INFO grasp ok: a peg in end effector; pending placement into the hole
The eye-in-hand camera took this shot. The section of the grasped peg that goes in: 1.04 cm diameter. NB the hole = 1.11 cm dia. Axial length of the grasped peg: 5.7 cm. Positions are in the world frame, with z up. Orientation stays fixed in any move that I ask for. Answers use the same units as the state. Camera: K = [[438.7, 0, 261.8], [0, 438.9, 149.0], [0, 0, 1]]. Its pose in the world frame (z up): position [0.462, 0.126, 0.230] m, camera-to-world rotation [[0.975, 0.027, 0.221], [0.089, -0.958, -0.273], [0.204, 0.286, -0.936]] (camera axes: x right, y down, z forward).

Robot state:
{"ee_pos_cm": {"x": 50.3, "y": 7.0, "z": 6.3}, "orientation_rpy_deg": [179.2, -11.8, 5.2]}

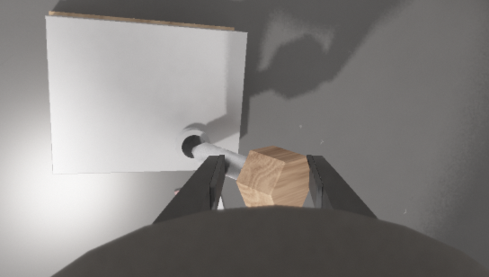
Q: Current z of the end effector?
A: 6.3
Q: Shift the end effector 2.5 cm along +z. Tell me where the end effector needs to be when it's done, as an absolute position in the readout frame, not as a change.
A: {"x": 50.3, "y": 7.0, "z": 8.8}
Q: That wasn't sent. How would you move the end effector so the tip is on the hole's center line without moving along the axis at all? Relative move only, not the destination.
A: {"x": 0.0, "y": 0.1, "z": 0.0}
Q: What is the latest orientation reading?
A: [179.2, -11.8, 5.2]
